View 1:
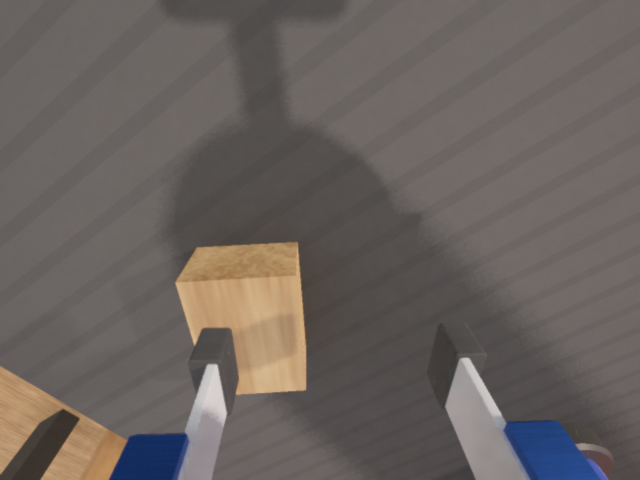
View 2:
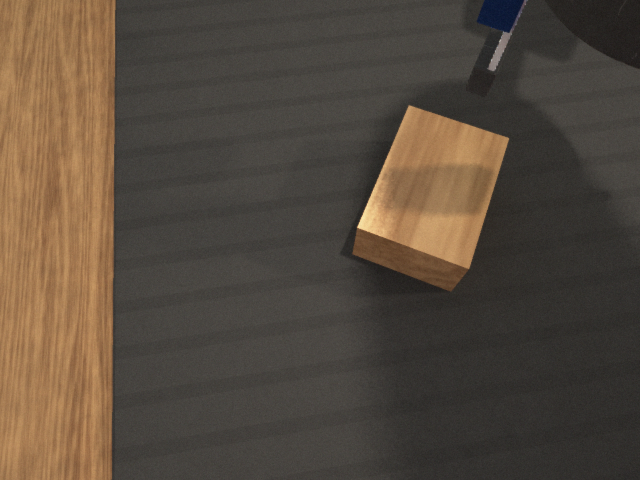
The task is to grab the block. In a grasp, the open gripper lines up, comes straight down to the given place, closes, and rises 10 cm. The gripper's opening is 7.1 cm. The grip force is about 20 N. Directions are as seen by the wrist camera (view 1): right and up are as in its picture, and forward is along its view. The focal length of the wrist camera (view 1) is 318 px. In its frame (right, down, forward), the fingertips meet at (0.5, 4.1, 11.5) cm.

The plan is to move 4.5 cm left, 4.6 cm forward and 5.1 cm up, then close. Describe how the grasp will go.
The fingers miss it, and close on air.

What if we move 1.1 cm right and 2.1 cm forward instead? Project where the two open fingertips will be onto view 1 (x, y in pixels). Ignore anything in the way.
(275, 336) and (440, 333)

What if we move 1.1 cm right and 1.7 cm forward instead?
(273, 339) and (443, 336)
